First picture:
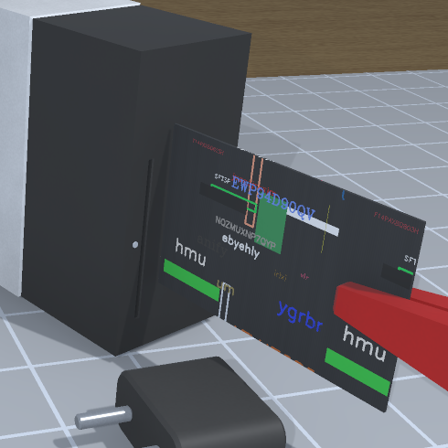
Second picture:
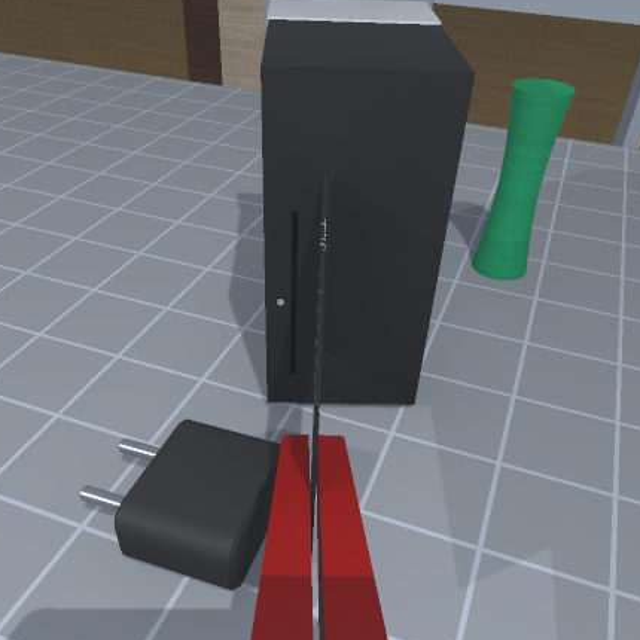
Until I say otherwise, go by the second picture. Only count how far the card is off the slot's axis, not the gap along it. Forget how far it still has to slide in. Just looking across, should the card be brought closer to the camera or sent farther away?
farther away
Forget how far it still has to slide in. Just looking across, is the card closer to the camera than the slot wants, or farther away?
closer
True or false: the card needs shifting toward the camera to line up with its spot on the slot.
False
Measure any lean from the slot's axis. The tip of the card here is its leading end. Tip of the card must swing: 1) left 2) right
1
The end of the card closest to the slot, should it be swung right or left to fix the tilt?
It should be swung left.
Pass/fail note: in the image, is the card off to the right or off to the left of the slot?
Off to the right
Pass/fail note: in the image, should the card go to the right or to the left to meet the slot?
To the left
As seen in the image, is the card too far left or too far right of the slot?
Too far right
